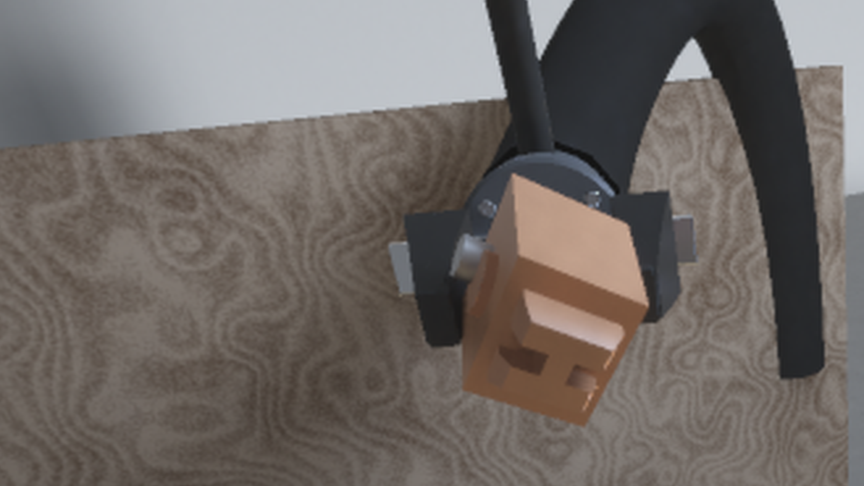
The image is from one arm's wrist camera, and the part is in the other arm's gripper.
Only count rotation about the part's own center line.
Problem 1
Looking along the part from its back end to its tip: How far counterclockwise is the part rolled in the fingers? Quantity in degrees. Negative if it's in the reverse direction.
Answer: 31
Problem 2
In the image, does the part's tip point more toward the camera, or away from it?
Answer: Toward
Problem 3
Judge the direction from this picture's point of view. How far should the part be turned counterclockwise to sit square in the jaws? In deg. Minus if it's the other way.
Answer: 31
